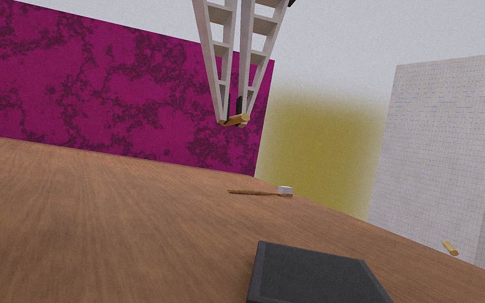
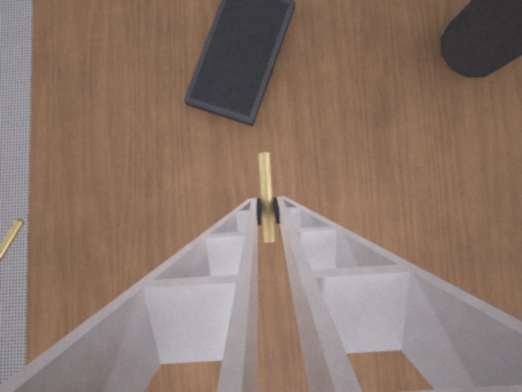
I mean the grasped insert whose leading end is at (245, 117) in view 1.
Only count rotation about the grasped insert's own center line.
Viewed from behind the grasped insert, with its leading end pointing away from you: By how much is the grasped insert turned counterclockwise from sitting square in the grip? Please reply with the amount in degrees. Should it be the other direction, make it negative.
11.8
